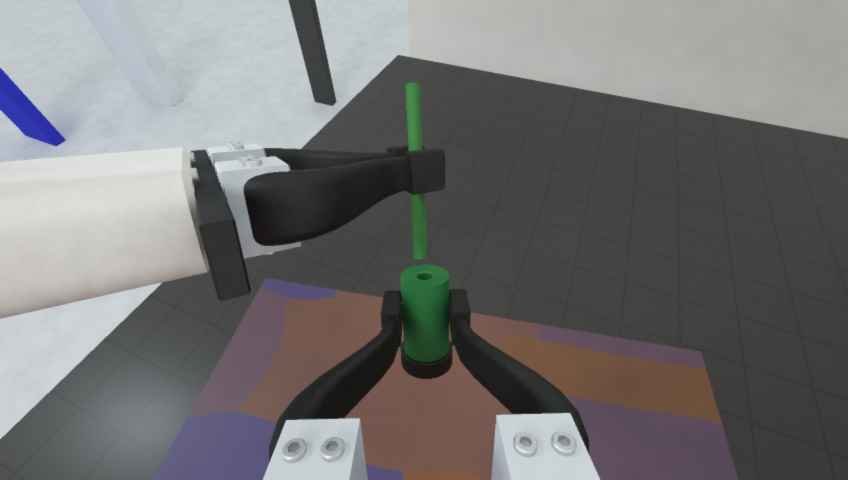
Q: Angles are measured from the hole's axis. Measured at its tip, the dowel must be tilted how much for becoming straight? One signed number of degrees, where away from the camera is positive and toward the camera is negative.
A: +18°
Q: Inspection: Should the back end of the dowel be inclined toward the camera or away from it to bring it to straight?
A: The back end should be inclined 18° toward the camera.
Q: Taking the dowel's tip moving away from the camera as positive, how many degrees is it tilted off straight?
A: -18°
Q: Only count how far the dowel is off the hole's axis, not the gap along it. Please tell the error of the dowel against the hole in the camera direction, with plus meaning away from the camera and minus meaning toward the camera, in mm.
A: +13.7 mm
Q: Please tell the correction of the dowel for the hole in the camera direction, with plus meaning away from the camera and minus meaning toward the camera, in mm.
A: -13.7 mm
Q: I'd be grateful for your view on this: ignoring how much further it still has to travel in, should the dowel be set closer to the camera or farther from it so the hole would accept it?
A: closer
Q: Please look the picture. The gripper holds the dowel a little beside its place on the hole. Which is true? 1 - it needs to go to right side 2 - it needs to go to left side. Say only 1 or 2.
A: 1
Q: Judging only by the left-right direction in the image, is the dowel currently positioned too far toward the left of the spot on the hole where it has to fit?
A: Yes
